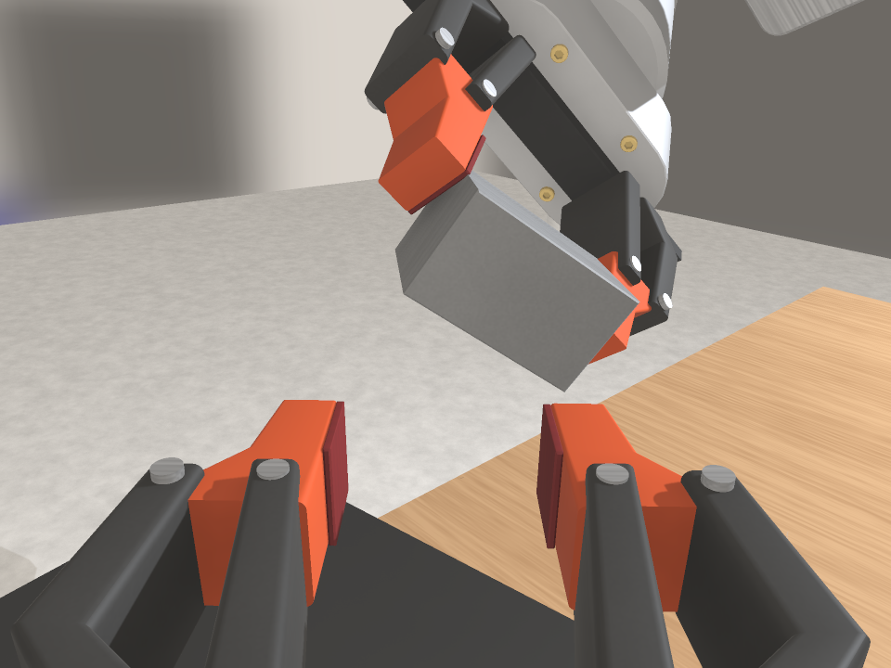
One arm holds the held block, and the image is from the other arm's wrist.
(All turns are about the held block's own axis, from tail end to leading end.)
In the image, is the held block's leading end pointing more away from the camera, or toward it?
Toward
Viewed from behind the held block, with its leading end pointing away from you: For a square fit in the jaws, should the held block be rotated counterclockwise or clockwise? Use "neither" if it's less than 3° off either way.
Counterclockwise
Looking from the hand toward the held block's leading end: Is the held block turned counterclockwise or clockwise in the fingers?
Clockwise
